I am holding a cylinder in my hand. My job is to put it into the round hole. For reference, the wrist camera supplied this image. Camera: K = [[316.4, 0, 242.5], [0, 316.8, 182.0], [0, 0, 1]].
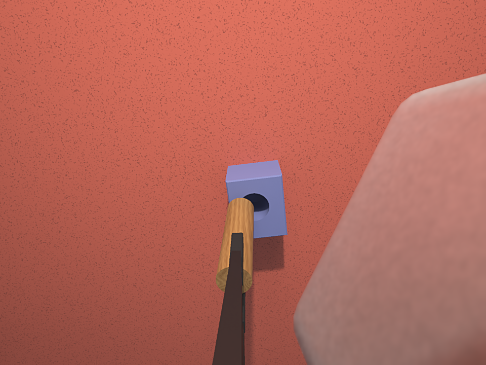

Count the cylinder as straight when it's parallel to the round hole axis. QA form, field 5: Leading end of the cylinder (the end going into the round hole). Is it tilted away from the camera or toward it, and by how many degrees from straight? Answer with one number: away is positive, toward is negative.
-5°
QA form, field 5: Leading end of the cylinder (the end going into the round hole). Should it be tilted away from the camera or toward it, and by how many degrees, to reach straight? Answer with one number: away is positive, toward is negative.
5°
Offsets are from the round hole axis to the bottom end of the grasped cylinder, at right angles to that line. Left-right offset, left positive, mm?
10.7 mm
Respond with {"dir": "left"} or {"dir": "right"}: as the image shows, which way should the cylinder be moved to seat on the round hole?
{"dir": "right"}
